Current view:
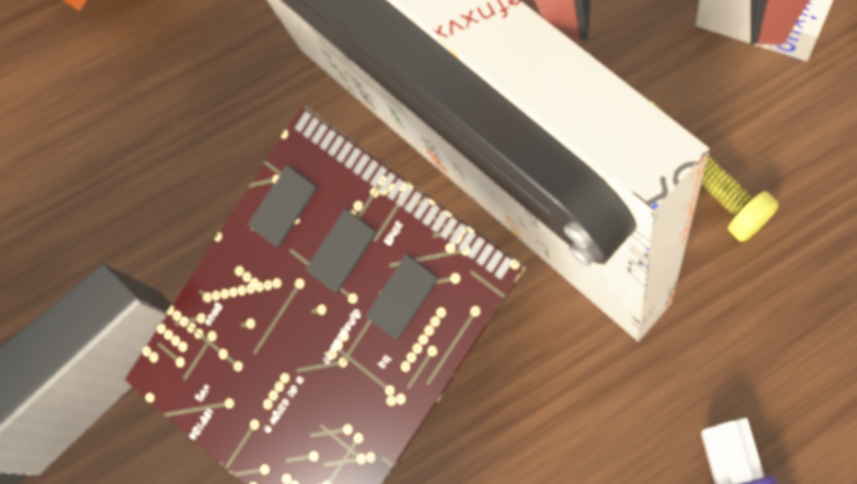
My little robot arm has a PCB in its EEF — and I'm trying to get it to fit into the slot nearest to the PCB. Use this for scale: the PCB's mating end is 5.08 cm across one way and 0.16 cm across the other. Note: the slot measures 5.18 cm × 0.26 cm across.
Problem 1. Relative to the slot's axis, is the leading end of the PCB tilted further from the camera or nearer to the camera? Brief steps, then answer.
If it were straight, the PCB would be seen about 84° from end-on
It's seen about 100° from end-on
Its back end leans 100 - 84 = 16° further from the camera, so its leading end points nearer to the camera
So: Nearer
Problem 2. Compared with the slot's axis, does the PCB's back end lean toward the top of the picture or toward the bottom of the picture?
Down
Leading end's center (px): [410, 183]
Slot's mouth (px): [442, 121]
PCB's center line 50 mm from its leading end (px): [255, 420]
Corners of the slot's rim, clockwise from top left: [342, 35], [548, 208], [549, 213], [346, 42]
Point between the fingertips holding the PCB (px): [263, 410]
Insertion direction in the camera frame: [0.65, -0.70, 0.29]
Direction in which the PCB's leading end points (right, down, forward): [0.55, -0.83, -0.03]
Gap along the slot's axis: 12.3 mm
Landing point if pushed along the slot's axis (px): [460, 134]
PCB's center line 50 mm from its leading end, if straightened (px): [182, 407]
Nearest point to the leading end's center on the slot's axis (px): [393, 169]
